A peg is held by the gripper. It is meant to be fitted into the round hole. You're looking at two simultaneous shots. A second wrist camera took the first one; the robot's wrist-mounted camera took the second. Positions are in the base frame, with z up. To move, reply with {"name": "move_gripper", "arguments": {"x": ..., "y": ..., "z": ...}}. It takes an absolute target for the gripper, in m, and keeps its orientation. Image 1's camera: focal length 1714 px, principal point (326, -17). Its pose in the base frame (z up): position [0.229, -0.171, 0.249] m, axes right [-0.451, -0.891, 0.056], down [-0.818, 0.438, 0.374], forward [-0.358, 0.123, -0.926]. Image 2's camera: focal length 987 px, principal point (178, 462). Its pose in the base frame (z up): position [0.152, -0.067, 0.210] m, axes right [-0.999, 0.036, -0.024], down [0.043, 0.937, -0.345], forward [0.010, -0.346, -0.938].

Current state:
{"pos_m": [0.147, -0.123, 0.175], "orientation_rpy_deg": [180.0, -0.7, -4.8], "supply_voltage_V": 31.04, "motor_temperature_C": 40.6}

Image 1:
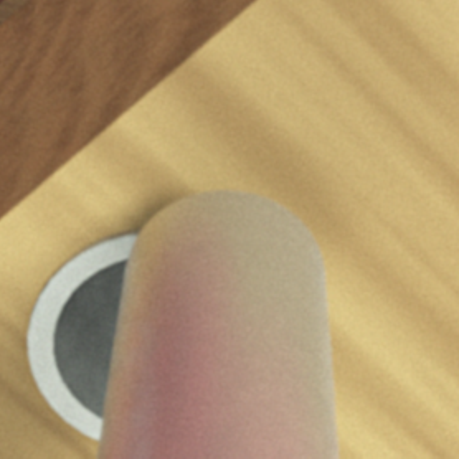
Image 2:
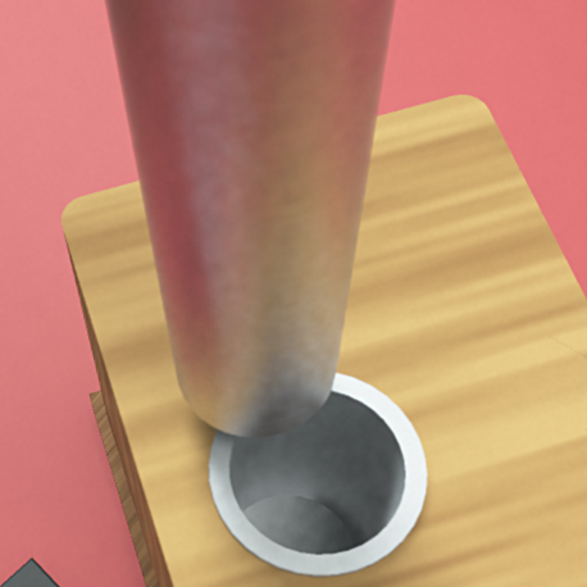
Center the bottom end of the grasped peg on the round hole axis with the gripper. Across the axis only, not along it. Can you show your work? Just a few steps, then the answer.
Now at [0.147, -0.123, 0.175]
Move by [-0.008, 0.013, 0.000]
x: 0.147 - 0.008 = 0.139
y: -0.123 + 0.013 = -0.110
z: 0.175 + 0.000 = 0.175
=> {"name": "move_gripper", "arguments": {"x": 0.139, "y": -0.110, "z": 0.175}}
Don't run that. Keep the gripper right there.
{"name": "move_gripper", "arguments": {"x": 0.147, "y": -0.123, "z": 0.175}}
